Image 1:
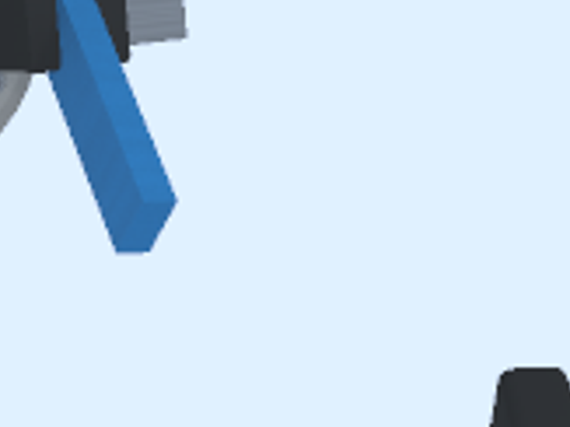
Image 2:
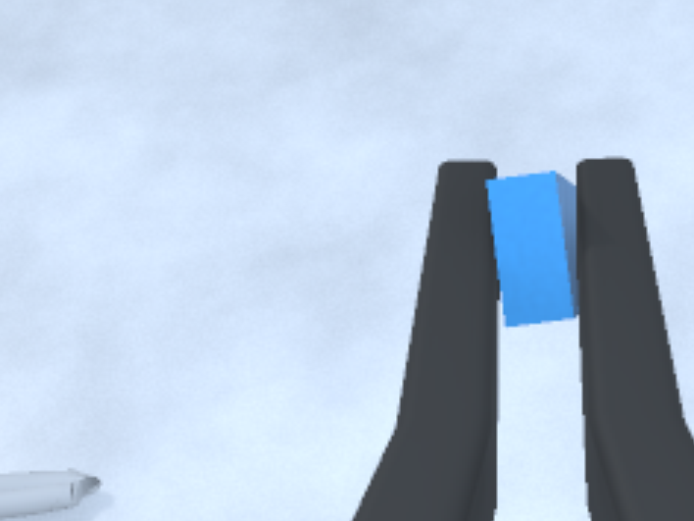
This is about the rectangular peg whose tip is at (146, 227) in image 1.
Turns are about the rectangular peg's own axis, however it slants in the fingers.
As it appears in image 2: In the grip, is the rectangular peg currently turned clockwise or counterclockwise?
Counterclockwise
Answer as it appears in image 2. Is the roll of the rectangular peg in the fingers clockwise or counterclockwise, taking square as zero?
Counterclockwise
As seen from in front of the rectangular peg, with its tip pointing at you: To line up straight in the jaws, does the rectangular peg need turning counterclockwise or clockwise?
Counterclockwise
